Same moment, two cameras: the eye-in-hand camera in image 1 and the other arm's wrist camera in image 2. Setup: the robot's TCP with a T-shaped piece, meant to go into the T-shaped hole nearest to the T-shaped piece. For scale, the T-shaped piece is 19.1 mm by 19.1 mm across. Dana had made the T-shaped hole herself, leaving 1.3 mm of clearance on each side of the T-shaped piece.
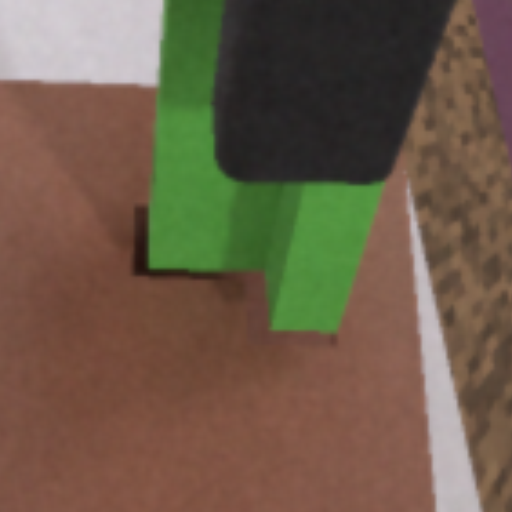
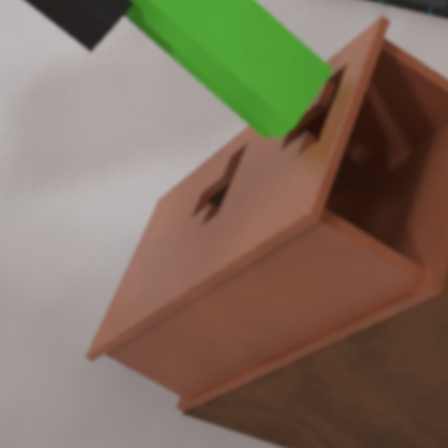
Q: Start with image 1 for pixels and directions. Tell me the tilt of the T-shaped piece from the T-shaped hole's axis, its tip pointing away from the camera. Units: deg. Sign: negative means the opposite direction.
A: -10.8

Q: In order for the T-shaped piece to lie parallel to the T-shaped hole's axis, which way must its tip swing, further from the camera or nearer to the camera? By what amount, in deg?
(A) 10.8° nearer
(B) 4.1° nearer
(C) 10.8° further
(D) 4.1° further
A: C

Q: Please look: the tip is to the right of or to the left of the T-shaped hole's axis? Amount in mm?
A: 0.7 mm right

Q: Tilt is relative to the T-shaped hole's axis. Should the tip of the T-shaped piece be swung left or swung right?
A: It should be swung left.

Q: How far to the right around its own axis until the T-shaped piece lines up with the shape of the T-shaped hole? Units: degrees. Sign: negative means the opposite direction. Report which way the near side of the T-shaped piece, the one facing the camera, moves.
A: -1.7

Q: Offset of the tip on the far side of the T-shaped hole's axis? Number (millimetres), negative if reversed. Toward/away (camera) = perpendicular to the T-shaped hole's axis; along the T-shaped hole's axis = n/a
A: -1.6

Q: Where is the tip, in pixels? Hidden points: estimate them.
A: [237, 247]

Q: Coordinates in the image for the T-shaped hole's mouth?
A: [231, 244]

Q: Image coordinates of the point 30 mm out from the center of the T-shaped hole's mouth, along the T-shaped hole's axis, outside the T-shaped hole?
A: [261, 132]

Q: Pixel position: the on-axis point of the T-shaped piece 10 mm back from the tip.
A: [246, 196]

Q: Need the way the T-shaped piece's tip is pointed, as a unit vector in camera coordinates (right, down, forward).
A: [0.00, 0.67, 0.74]

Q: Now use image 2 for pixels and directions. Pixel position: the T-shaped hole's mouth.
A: [309, 119]

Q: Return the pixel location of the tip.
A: [292, 115]

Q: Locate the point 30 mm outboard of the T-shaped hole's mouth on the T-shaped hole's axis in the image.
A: [195, 47]

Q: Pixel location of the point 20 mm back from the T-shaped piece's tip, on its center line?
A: [223, 54]

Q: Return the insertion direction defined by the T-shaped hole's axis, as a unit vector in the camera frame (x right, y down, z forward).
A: [0.82, 0.53, 0.20]

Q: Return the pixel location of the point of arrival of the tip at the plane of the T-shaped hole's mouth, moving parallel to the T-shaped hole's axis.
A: [307, 124]

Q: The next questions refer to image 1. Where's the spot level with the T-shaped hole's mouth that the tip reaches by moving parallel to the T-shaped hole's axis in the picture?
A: [234, 259]

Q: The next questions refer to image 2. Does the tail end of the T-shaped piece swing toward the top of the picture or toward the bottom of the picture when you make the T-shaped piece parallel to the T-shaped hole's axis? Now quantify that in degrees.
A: 9.2° down

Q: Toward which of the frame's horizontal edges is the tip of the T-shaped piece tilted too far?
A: Toward the bottom edge
